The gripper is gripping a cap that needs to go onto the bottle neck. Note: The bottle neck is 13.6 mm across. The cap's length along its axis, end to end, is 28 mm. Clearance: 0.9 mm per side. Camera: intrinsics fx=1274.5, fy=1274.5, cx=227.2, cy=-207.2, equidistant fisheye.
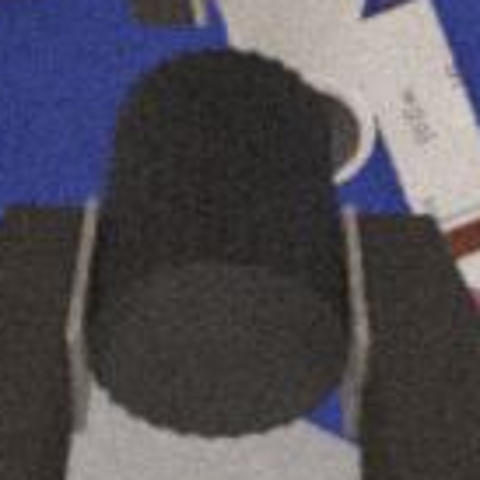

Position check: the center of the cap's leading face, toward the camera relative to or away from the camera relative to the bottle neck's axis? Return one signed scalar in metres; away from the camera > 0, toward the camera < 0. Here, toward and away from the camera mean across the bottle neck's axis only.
-0.001
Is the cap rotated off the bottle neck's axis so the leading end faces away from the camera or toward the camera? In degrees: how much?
0°
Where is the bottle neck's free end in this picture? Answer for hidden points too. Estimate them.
(301, 137)
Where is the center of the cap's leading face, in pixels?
(222, 135)
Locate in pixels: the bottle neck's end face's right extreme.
(374, 135)
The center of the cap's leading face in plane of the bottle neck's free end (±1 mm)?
yes
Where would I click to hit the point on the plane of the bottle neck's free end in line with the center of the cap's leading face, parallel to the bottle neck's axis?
(222, 134)
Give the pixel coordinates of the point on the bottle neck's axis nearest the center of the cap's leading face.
(301, 138)
